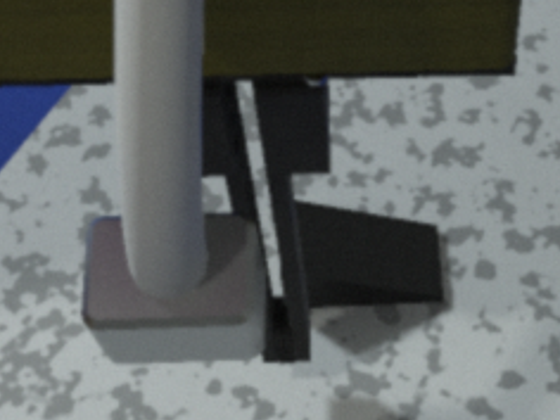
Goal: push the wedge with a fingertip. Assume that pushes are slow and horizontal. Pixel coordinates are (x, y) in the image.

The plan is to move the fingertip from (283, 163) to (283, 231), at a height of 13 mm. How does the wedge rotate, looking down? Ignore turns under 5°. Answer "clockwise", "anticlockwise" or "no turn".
anticlockwise
